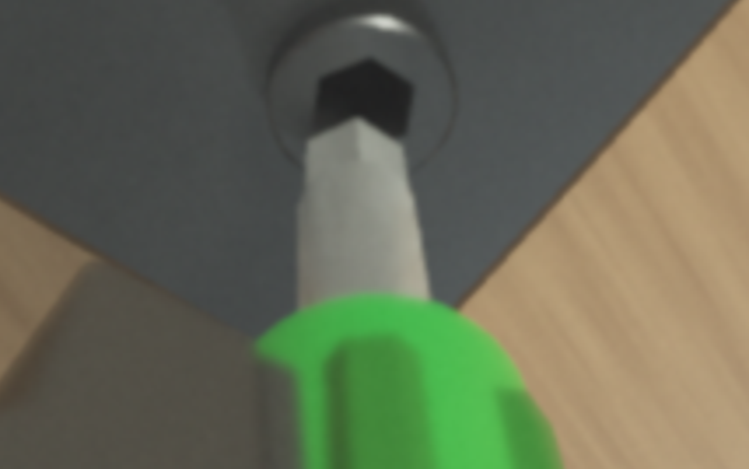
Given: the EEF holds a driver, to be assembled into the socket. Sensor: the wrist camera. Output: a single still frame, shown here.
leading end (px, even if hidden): (352, 167)
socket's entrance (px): (363, 106)
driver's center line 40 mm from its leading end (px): (372, 404)
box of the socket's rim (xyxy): [312, 58, 414, 152]
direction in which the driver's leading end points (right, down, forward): [0.00, -0.23, 0.97]
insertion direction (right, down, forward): [-0.05, -0.41, 0.91]
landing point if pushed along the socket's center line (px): (350, 150)
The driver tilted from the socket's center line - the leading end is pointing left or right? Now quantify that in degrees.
right, 1 degree
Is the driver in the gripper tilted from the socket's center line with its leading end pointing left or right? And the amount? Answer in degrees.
right, 1 degree
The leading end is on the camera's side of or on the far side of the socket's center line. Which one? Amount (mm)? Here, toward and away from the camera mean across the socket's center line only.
far side, 4 mm
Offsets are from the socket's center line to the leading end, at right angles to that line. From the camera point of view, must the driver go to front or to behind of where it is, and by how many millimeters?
To front, 4 mm
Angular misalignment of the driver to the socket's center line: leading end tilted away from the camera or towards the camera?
away
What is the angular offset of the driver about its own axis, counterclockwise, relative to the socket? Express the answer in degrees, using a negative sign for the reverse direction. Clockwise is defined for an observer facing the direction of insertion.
3
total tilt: 11 degrees
